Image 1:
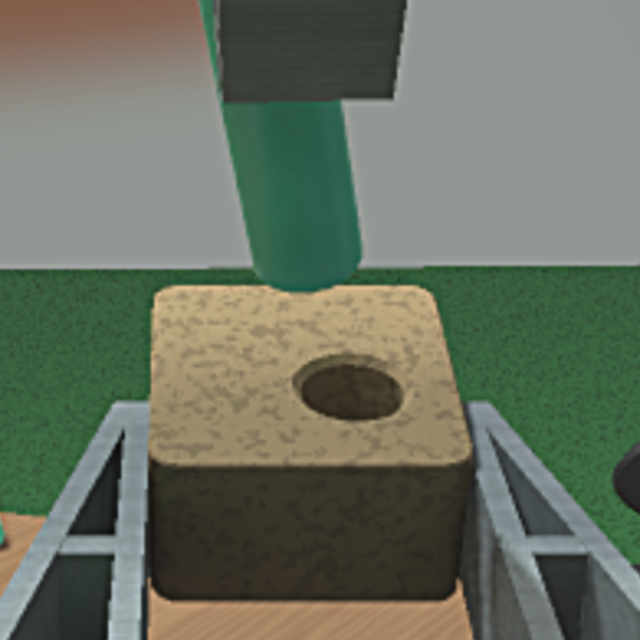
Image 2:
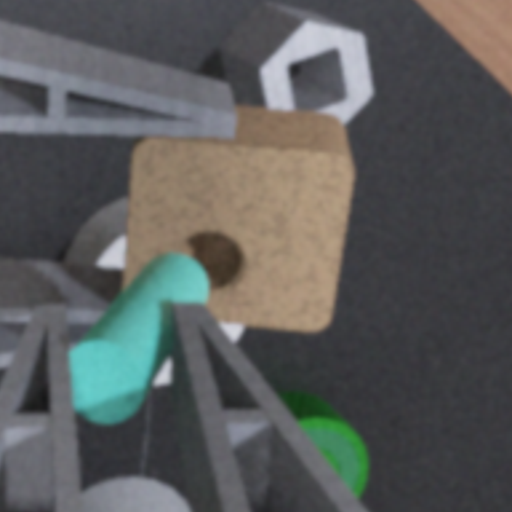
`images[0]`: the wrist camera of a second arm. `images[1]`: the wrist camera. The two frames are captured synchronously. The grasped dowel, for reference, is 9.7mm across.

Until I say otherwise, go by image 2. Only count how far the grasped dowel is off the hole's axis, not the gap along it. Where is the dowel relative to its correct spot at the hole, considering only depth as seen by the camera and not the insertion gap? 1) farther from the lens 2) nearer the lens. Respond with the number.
2
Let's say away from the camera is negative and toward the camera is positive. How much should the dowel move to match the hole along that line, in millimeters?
-5.5 mm
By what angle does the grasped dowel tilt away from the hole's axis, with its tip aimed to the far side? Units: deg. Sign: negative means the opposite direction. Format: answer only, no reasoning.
11.1
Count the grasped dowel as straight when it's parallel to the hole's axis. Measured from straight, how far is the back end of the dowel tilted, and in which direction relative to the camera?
11.1°, toward the camera
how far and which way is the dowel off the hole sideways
4.7 mm left
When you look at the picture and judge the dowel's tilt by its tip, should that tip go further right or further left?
The tip should go further left.
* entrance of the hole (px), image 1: (352, 386)
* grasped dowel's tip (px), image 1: (307, 255)
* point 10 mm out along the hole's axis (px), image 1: (358, 296)
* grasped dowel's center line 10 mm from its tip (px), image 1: (292, 166)
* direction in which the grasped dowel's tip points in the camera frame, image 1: [0.18, 0.72, 0.67]
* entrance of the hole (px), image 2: (207, 264)
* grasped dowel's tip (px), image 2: (173, 286)
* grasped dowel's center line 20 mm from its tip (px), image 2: (137, 335)
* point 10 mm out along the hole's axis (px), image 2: (206, 297)
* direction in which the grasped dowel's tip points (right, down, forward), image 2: [0.31, -0.25, 0.92]
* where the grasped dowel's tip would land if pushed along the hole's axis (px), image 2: (176, 230)
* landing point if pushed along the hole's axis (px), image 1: (300, 416)
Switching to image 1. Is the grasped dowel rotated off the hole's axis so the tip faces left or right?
right
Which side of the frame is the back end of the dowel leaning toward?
Left
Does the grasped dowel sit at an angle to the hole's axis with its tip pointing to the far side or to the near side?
far side
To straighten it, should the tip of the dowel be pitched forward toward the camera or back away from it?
The tip should be pitched forward toward the camera.
